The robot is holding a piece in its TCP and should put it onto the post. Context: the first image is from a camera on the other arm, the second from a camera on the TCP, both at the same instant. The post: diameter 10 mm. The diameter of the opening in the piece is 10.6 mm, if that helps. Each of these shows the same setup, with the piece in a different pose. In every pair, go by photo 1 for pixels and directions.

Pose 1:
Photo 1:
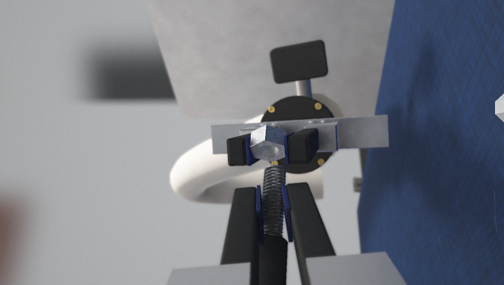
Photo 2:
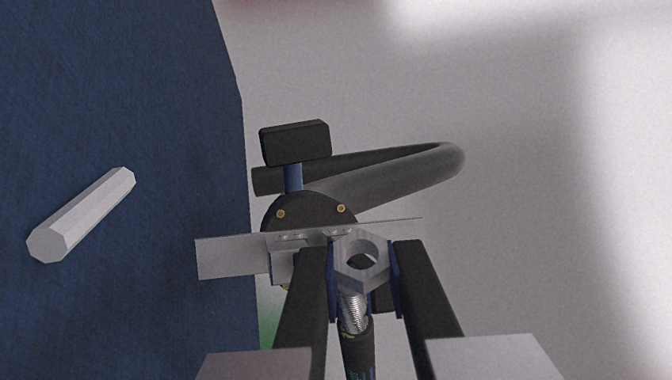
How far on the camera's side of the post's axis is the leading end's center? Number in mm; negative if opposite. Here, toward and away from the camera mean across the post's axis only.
-1.9
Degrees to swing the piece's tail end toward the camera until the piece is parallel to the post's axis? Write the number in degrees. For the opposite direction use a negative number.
0
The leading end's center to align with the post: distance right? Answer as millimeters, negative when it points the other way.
3.6

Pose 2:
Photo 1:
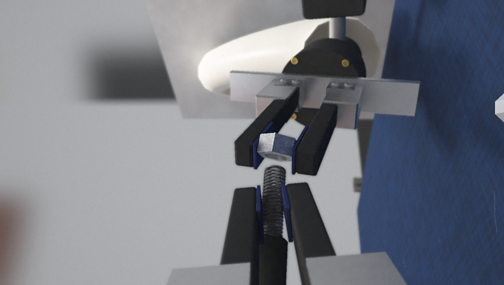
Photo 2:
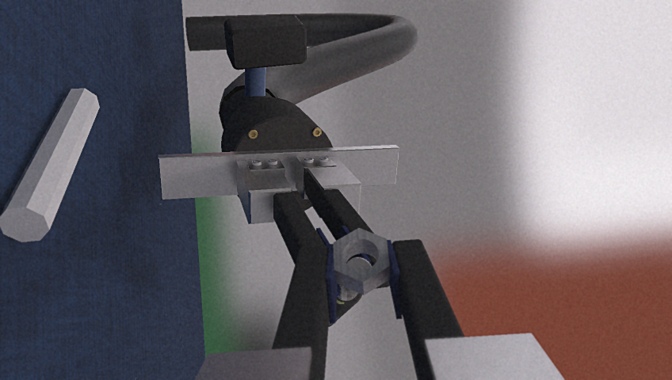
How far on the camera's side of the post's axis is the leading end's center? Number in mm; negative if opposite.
-0.2
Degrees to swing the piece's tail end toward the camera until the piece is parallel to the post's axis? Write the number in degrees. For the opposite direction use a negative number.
-20
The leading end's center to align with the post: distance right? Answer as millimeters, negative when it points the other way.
0.0

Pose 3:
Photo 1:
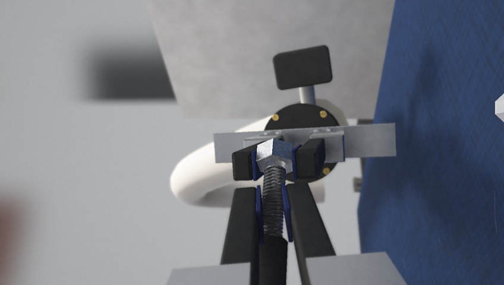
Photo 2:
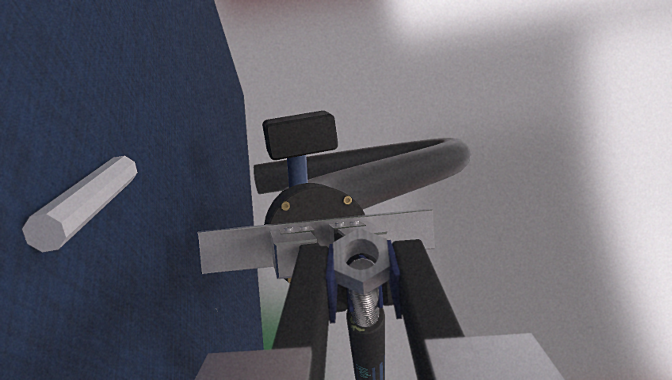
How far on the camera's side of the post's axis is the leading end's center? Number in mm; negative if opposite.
0.0
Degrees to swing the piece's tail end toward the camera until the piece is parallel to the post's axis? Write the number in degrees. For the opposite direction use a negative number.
0
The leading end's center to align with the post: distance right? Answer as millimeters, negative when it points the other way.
0.0

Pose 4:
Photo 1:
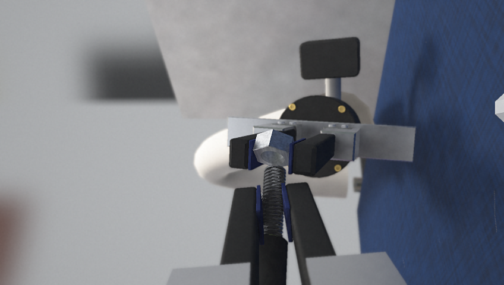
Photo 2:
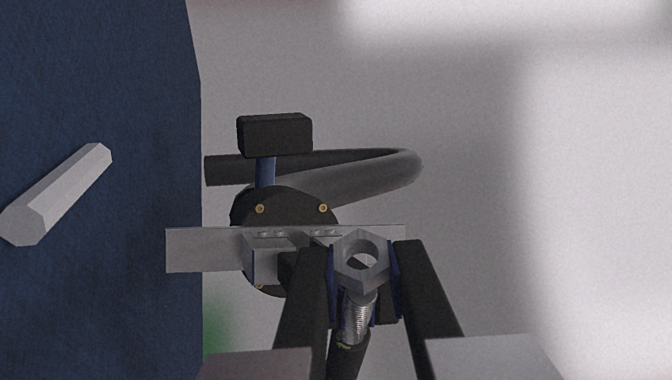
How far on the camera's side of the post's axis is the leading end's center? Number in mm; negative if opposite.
6.2
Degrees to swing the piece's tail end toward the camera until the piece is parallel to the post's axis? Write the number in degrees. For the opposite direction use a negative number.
-2
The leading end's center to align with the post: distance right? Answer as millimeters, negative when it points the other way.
1.5

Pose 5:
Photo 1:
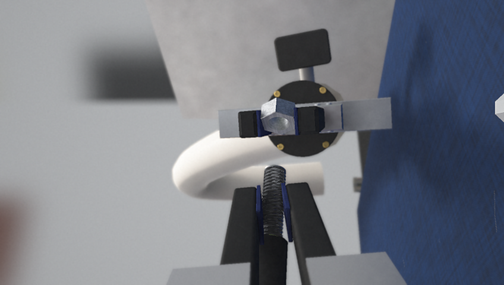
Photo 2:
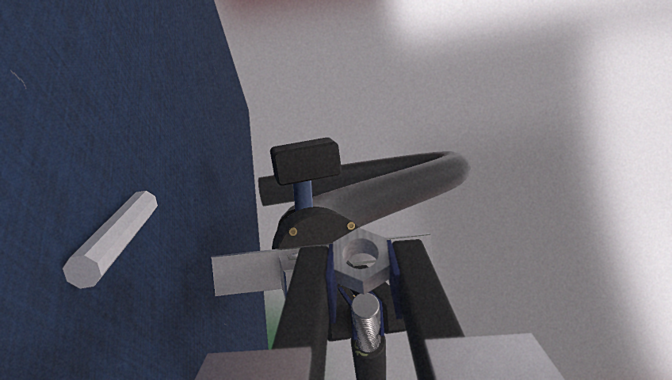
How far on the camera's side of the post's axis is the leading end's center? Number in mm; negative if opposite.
0.0
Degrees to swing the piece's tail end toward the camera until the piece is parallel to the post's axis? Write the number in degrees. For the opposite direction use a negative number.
-1
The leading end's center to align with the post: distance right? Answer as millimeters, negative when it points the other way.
-0.1

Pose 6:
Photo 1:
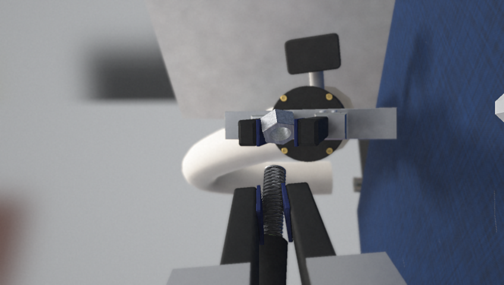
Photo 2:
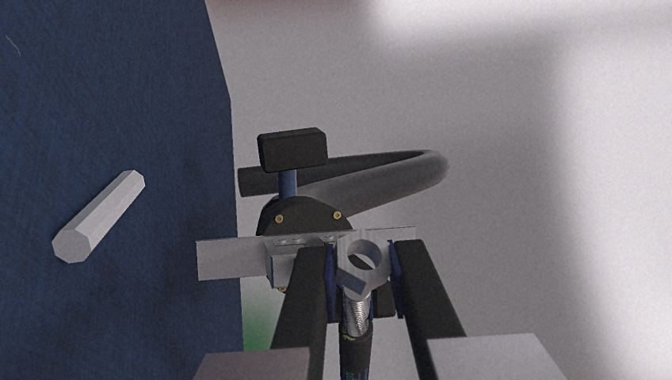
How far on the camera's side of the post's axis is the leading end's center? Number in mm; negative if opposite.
-5.1
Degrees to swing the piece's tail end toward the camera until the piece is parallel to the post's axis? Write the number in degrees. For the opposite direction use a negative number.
2
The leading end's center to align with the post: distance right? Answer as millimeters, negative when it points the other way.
-1.2
